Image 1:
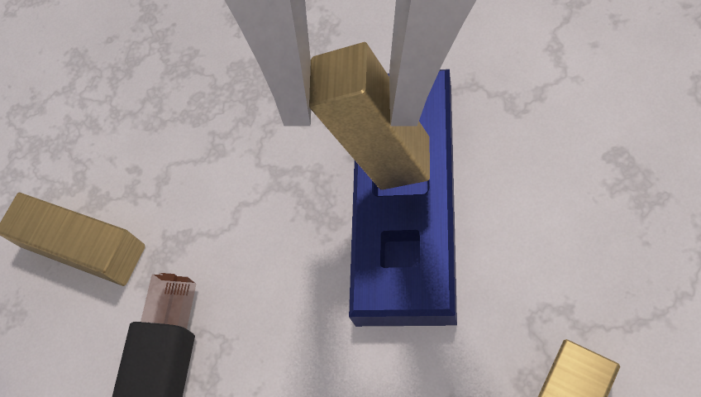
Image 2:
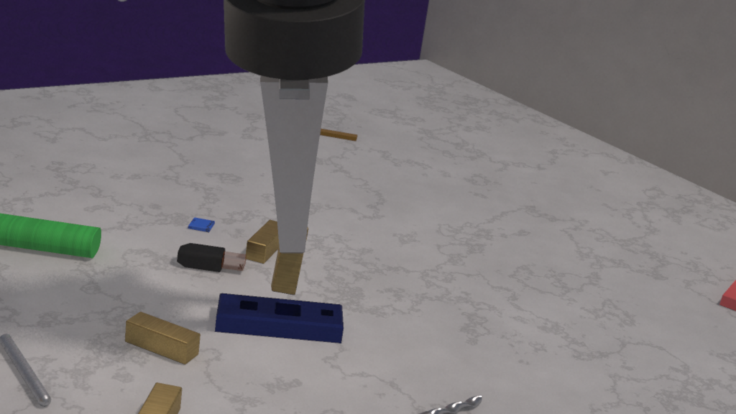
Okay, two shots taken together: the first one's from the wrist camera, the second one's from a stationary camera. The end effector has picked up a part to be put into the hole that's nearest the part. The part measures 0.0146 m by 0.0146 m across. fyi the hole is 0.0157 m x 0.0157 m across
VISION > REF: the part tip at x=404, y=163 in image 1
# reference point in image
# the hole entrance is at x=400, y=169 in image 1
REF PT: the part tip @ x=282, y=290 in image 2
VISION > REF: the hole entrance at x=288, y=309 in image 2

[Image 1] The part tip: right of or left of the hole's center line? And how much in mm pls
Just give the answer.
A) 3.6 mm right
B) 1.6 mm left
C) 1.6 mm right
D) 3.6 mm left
C
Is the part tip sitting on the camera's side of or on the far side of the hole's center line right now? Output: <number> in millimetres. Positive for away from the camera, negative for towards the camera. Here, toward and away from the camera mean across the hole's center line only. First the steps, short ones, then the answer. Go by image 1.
Image 1: bottom at x=404, y=163, hole at x=400, y=169
Image 2: bottom at x=282, y=290, hole at x=288, y=309
Let g be the gap along the axis, d the offset away from image 1's camera, and s the offset to the right in image 1
s ≈ 1.6 mm
In image 1 it looks 1.5 mm out along the axis: 0.45 g + 0.89 d - 0.01 s = 1.5
In image 2 it looks 10.7 mm out along the axis: 0.87 g + 0.13 d - 0.47 s = 10.7
Solving: g = 14.0 mm, d = -5.4 mm
=> -5.4
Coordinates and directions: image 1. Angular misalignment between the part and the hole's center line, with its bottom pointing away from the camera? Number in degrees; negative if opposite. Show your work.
Bottom at x=404, y=163
30 mm back along its center line: x=358, y=101
If it were straight, that would be at x=390, y=106
The difference has a component of 15.9 px away from the camera
At about 3.62 px/mm, that's 15.9 / 3.62 = 4.4 mm
Its back end leans asin(4.4 / 30) = 8° that way, so its bottom points towards the camera
=> -8
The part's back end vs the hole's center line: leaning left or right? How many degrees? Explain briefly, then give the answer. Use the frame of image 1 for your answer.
Bottom at x=404, y=163
30 mm back along its center line: x=358, y=101
If it were straight, that would be at x=390, y=106
The difference has a component of 30.4 px left
At about 4.24 px/mm, that's 30.4 / 4.24 = 7.2 mm
Its back end leans asin(7.2 / 30) = 14° that way, so its bottom points right
=> Left, 14 deg
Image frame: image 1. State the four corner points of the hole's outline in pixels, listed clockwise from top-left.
x=374, y=147, x=427, y=144, x=427, y=193, x=373, y=195
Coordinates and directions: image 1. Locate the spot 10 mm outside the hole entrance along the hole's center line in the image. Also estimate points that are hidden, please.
x=396, y=154
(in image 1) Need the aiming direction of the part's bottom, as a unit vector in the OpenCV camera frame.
[0.43, 0.45, 0.78]
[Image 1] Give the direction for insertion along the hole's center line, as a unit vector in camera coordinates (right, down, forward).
[0.18, 0.40, 0.90]
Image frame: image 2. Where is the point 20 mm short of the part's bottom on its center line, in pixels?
x=289, y=259
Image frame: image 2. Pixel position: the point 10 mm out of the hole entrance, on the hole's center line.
x=290, y=294
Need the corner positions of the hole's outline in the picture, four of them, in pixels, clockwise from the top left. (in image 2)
x=275, y=301, x=300, y=304, x=300, y=316, x=275, y=314
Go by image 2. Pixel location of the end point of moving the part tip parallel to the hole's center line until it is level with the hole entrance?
x=280, y=310
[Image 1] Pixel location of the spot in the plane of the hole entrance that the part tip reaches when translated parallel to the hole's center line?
x=410, y=184
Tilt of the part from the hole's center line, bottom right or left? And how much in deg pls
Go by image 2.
Left, 4 deg
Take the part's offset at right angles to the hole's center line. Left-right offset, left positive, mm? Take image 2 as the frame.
4.6 mm
